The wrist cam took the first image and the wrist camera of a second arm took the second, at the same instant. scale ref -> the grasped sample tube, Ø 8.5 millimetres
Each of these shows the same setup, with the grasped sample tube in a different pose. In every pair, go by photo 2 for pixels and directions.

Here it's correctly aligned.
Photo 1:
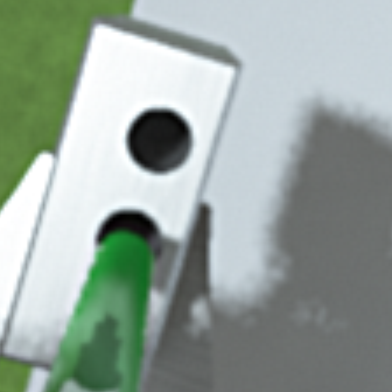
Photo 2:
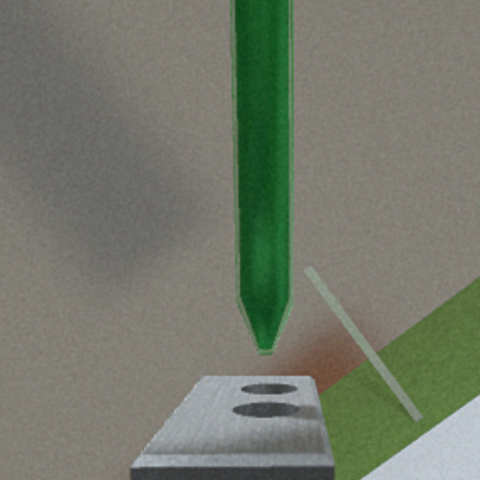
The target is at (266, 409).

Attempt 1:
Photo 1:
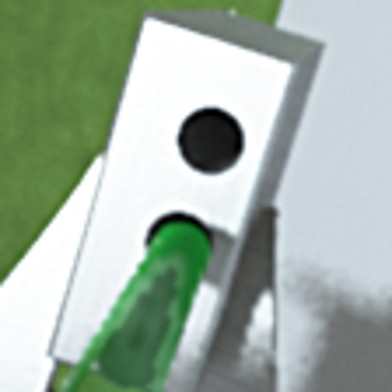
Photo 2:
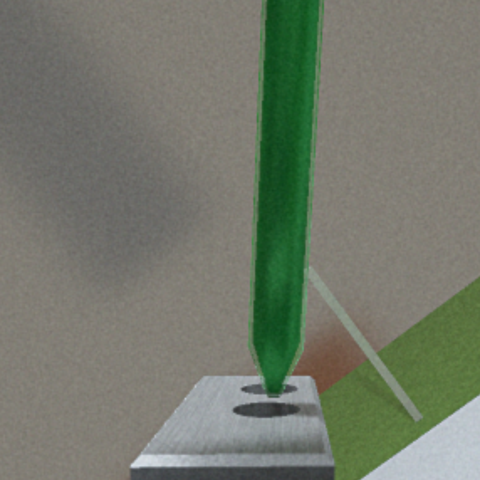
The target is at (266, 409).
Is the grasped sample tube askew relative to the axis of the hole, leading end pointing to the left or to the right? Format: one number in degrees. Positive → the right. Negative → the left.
-3
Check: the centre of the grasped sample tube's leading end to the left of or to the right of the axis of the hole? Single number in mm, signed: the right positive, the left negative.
1
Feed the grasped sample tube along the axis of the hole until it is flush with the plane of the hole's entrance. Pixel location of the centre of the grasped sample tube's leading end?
(273, 407)

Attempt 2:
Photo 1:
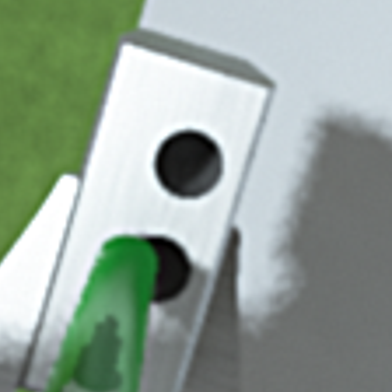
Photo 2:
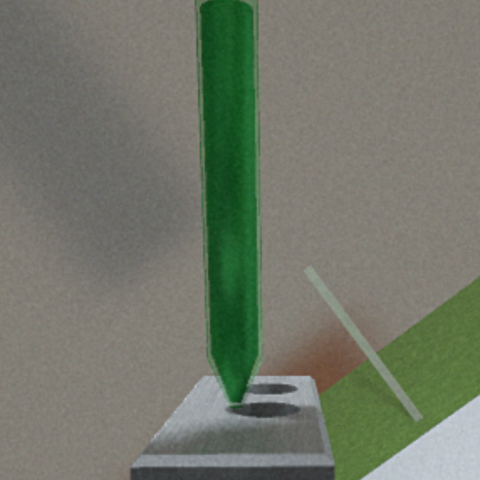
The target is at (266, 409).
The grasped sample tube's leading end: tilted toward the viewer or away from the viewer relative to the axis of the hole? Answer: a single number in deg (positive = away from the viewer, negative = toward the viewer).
0
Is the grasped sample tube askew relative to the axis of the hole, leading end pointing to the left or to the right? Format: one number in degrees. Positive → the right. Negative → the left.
0
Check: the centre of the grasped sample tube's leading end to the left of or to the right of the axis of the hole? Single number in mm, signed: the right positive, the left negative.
-5
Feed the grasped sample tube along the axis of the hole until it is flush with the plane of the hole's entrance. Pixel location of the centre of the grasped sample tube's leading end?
(236, 407)

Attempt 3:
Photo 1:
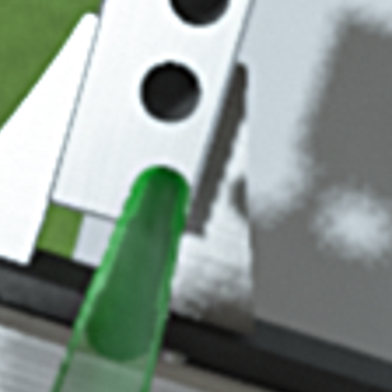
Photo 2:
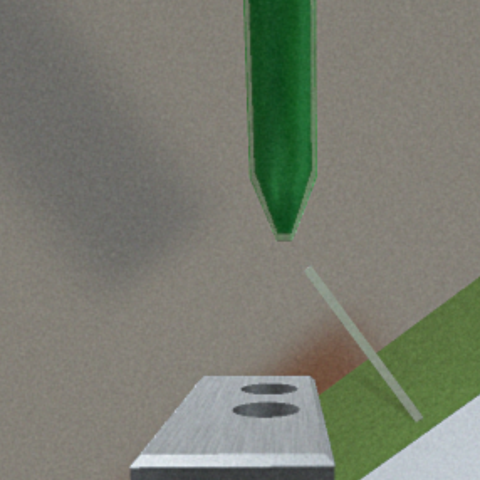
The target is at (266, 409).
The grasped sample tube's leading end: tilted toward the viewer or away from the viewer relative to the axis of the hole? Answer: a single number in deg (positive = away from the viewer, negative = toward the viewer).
6
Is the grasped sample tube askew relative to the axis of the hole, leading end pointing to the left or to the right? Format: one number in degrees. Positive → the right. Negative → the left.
1
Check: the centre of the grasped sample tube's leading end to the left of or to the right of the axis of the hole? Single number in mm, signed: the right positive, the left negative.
3
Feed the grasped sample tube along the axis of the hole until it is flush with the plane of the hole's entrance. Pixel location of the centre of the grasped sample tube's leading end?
(285, 424)
